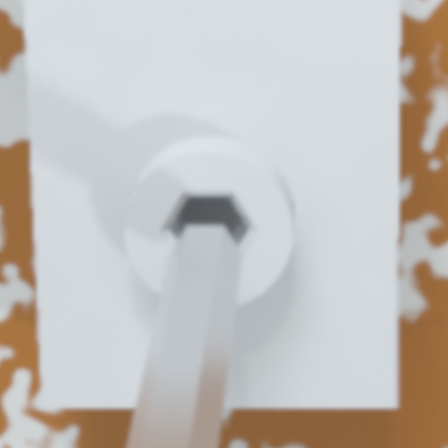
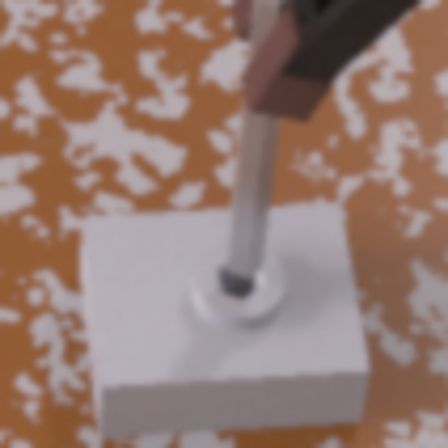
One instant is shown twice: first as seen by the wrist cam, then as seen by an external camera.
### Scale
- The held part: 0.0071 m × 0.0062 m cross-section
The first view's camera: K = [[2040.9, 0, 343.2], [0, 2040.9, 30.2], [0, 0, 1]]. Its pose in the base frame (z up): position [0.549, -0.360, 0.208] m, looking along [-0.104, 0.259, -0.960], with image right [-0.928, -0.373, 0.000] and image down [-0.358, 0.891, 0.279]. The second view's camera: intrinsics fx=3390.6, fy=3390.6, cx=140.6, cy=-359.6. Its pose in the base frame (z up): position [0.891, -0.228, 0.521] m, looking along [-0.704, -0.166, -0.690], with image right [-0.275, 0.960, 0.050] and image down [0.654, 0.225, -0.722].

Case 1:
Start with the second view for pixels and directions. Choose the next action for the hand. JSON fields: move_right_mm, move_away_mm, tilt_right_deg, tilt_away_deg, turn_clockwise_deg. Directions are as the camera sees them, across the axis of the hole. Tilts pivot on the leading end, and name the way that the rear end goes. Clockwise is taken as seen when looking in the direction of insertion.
{"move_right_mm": -0.3, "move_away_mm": -0.1, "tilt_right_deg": 0, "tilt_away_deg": 0, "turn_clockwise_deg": 0}
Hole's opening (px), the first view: [208, 232]
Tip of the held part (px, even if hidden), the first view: [205, 253]
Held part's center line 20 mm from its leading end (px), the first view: [190, 341]
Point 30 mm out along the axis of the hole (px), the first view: [186, 365]
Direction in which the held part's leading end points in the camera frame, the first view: [0.00, -0.28, 0.96]
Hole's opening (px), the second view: [239, 278]
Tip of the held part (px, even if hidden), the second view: [243, 263]
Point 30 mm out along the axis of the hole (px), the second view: [252, 175]
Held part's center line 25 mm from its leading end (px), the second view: [253, 177]
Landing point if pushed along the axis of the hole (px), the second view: [241, 278]
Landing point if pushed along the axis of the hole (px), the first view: [208, 235]
